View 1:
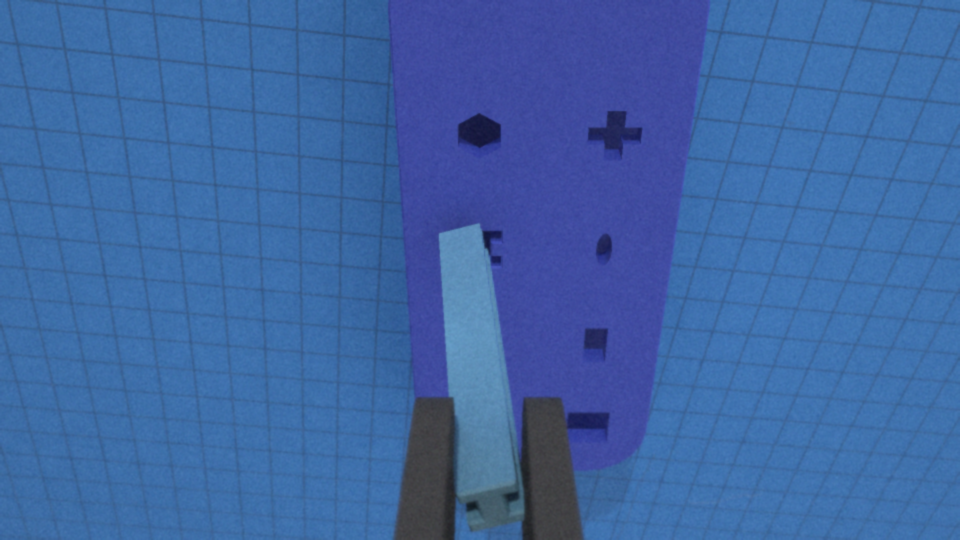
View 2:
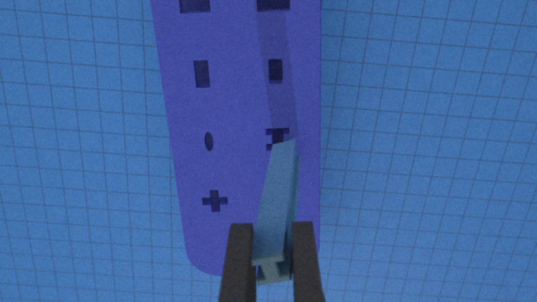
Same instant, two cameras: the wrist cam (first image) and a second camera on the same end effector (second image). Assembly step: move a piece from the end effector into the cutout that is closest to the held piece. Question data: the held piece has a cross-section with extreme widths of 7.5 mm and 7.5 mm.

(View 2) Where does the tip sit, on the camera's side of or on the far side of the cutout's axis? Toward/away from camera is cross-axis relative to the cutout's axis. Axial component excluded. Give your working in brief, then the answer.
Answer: View 2: tip at (286, 151), cutout at (277, 139)
View 1: tip at (464, 244), cutout at (480, 249)
Let g be the gap along the axis, d the offset away from view 2's camera, and s the offset to the right in view 2
s ≈ 2.8 mm
In view 2 it looks 4.0 mm out along the axis: 0.4 g + 0.92 d - 0.02 s = 4.0
In view 1 it looks -0.9 mm out along the axis: 0.54 g - 0.84 d + 0.02 s = -0.9
Solving: g = 3.0 mm, d = 3.1 mm
Answer: far side

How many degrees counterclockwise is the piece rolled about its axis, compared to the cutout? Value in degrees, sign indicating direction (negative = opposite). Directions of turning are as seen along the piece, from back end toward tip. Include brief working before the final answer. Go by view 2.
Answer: Across its tip, its midline runs from (275, 153) to (297, 149)
Matched to the cutout, that would run from (275, 151) to (298, 151)
So it's rolled about 14° counterclockwise
Answer: 14

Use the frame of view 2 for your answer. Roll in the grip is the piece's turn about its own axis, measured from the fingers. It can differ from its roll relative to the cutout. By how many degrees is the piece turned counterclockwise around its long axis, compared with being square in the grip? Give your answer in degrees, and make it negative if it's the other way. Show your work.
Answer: Across its tip, its midline runs from (275, 153) to (297, 149)
Square in the fingers, that would run from (275, 151) to (298, 151)
So it's rolled about 14° counterclockwise
Answer: 14

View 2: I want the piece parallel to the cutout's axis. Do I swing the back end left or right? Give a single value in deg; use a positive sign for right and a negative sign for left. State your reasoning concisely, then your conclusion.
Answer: Tip at (286, 151)
50 mm back along its center line: (274, 242)
If it were straight, that would be at (291, 242)
The difference has a component of 17.8 px left
At about 4.29 px/mm, that's 17.8 / 4.29 = 4.1 mm
Its back end leans asin(4.1 / 50) = 5° that way, so its tip points right
Answer: 5

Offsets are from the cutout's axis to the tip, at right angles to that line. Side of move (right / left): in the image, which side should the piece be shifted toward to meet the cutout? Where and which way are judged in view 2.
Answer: Left

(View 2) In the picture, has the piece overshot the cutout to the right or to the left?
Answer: It has overshot to the right.
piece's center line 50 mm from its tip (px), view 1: (486, 448)
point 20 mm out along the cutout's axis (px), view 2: (278, 166)
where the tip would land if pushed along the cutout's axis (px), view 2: (286, 147)
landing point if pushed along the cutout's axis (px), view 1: (464, 235)
